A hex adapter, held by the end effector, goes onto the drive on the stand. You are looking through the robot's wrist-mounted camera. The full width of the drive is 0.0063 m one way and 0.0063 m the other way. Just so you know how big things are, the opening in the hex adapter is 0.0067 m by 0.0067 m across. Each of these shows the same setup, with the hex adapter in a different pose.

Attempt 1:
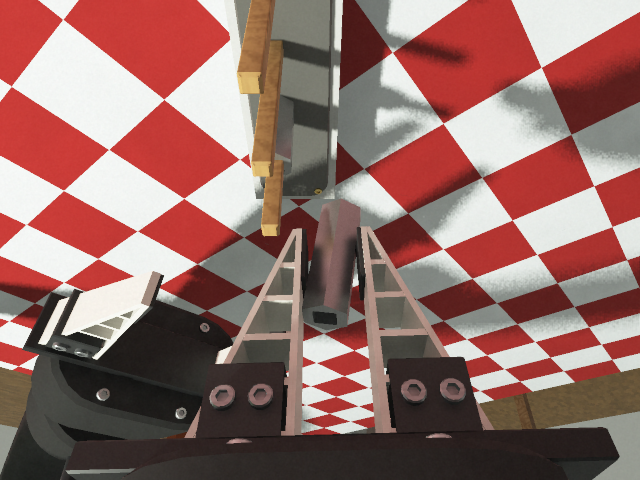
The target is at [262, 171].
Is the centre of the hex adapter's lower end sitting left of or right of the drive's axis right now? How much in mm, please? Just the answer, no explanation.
Right, 26 mm

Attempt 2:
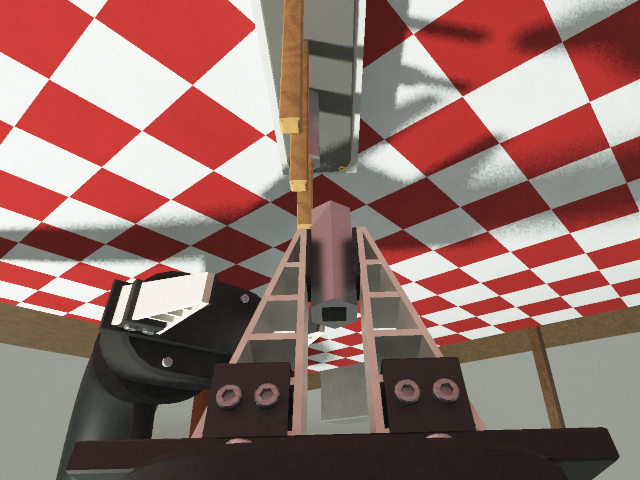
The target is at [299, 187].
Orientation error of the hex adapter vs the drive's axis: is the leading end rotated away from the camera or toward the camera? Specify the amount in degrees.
Away, 16 deg
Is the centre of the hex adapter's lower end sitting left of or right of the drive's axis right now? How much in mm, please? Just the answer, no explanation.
Right, 11 mm

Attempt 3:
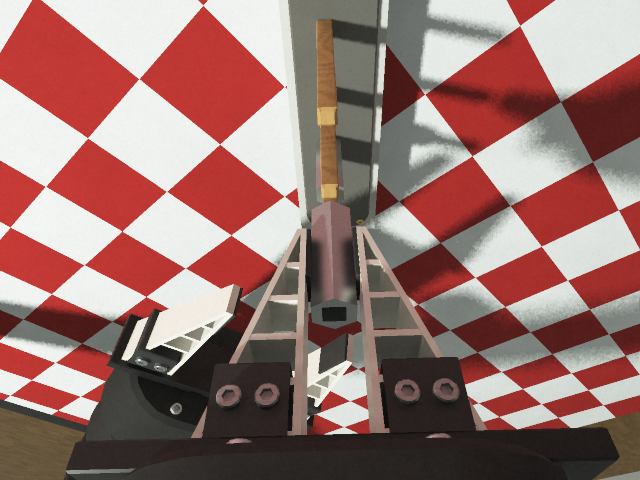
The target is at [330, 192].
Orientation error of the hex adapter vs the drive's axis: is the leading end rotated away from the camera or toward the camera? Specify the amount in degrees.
0 deg
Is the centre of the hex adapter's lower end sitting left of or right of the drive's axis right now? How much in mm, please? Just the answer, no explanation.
0 mm
